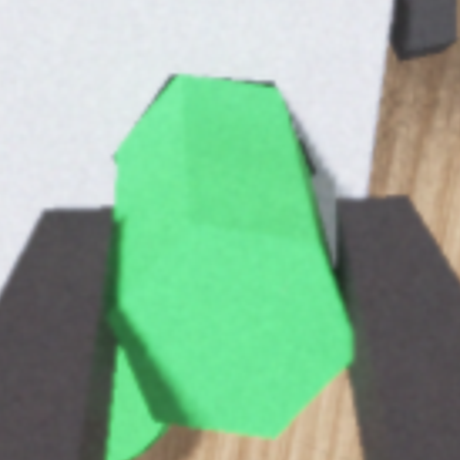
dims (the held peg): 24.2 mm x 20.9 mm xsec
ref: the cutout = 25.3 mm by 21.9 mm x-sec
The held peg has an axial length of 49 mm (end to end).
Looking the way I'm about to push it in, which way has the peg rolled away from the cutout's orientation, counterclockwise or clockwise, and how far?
Clockwise, 5°.

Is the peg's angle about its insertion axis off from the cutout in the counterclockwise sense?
No.

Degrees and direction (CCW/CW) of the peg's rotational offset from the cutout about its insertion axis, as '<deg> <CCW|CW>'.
5 CW
